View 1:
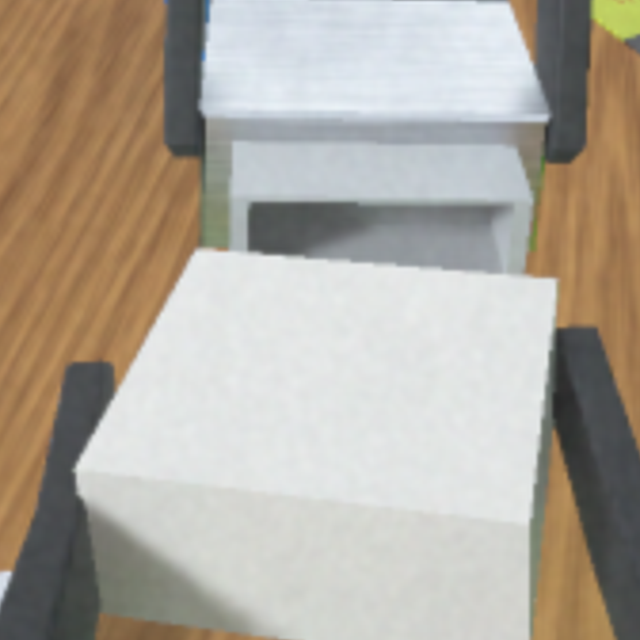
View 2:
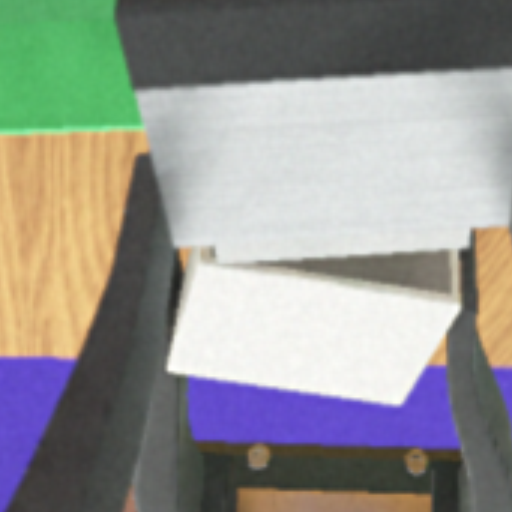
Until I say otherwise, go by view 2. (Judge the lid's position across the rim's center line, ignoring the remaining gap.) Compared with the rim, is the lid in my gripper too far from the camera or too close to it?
It's too far from the camera.
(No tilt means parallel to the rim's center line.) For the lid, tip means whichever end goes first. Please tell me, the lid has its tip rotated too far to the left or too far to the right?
Too far to the right.
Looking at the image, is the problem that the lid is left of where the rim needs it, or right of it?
It's left of it.
